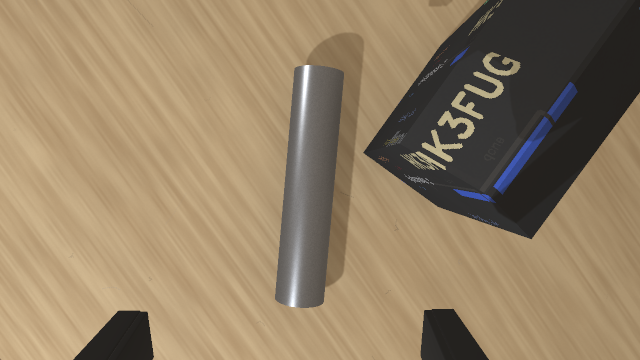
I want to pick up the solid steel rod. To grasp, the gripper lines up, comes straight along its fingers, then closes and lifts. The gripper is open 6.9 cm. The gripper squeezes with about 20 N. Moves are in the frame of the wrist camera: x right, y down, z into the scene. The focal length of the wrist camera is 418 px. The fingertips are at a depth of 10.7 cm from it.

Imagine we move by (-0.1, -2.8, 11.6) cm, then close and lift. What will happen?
The fingers miss it, and close on air.

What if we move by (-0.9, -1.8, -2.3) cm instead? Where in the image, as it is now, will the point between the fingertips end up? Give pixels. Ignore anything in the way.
(235, 287)

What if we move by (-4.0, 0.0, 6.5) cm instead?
(201, 275)

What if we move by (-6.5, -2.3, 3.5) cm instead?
(103, 227)

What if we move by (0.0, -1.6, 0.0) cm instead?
(287, 270)

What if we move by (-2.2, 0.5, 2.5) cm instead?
(223, 318)

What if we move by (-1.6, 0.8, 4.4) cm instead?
(252, 311)

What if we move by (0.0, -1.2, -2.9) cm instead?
(274, 325)
